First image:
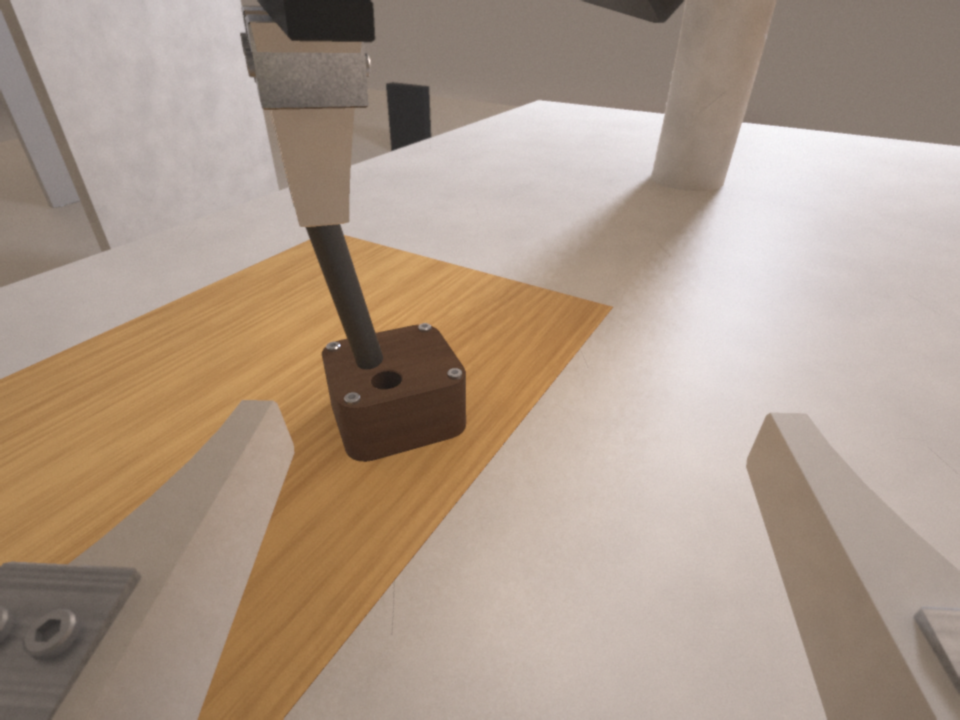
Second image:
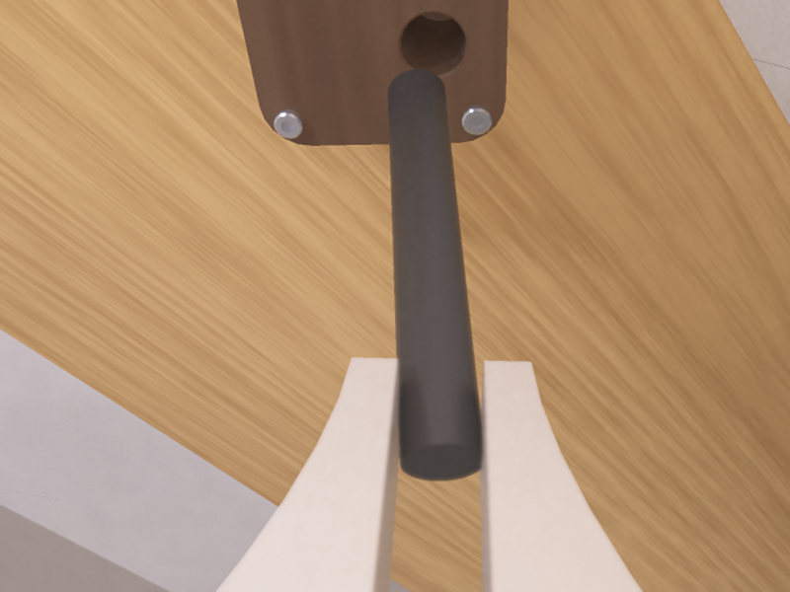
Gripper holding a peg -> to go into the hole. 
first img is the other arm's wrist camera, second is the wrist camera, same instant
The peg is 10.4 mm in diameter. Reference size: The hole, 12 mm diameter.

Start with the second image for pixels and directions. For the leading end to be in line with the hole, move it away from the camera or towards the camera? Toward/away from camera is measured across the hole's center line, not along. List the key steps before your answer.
The second image: leading end at (416, 93), hole at (433, 46)
The first image: leading end at (369, 360), hole at (386, 379)
Let g be the gap along the axis, d the offset away from the second image's camera, and s the offset to the right in the second image
s ≈ -1.9 mm
In the second image it looks 8.3 mm out along the axis: 0.41 g + 0.91 d + 0.01 s = 8.3
In the first image it looks 8.0 mm out along the axis: 0.8 g - 0.01 d - 0.59 s = 8.0
Solving: g = 8.7 mm, d = 5.2 mm
So: Towards
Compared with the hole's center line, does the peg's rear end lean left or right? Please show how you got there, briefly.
Leading end at (416, 93)
50 mm back along its center line: (432, 318)
If it were straight, that would be at (390, 276)
The difference has a component of 48.1 px right
At about 7.43 px/mm, that's 48.1 / 7.43 = 6.5 mm
Its rear end leans asin(6.5 / 50) = 7° that way, so its leading end points left
So: Right
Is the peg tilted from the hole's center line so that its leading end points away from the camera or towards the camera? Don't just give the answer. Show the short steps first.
If it were straight, the peg would be seen about 28° from end-on
It's seen about 37° from end-on
Its rear end leans 37 - 28 = 9° away from the camera, so its leading end points towards the camera
So: Towards
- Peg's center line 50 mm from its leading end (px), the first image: (330, 247)
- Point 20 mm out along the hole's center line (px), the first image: (381, 335)
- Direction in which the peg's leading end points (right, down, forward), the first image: [0.11, 0.71, 0.69]
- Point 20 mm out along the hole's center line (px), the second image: (426, 99)
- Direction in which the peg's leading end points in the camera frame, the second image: [-0.03, -0.79, 0.61]
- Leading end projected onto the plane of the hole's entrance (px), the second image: (419, 71)
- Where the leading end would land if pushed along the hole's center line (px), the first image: (372, 378)
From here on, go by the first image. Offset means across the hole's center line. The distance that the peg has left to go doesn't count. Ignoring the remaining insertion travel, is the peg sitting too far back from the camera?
Yes.
